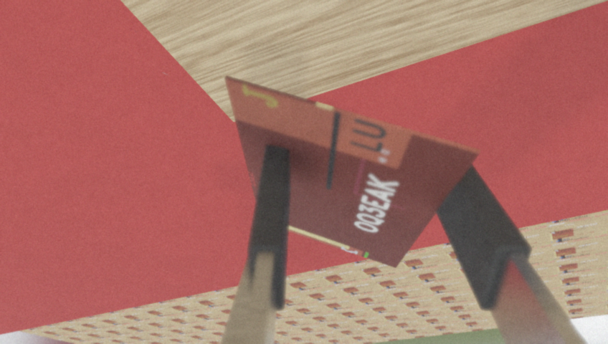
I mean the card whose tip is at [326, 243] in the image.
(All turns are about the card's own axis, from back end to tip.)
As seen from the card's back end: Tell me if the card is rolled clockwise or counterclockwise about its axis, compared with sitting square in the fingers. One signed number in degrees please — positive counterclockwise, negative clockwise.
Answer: -19.8
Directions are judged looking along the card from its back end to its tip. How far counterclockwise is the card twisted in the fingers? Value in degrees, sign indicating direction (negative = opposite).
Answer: -19.8
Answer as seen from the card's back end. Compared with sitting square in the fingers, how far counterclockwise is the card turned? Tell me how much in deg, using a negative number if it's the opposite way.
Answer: -19.8
